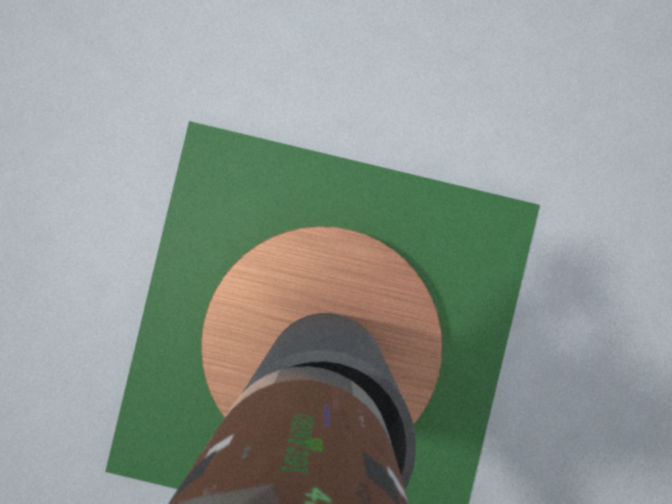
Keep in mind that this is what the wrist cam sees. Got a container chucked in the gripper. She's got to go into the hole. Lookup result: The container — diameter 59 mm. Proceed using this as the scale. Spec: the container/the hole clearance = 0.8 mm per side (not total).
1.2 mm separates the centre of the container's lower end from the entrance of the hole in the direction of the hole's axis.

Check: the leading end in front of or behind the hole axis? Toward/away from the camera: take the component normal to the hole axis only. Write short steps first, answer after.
Leading end at [304, 449], hole at [320, 446]
Gap along the axis ≈ 1.2 mm
Pushed straight in, it lands at [304, 447]
Its miss has a component of 2.0 px away from the viewer
Scale that way ≈ 2.83 px/mm
Offset = 2.0 / 2.83 = 0.7 mm
Final answer: behind
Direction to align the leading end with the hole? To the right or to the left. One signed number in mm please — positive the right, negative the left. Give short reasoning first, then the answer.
Leading end at [304, 449], hole at [320, 446]
Gap along the axis ≈ 1.2 mm
Pushed straight in, it lands at [304, 447]
Its miss has a component of 15.8 px to the left
Scale that way ≈ 2.83 px/mm
Offset = 15.8 / 2.83 = 5.6 mm
Final answer: +5.6
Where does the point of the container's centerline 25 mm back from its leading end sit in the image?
[298, 493]
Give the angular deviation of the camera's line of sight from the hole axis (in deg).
27°
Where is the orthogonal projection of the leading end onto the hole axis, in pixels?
[320, 448]
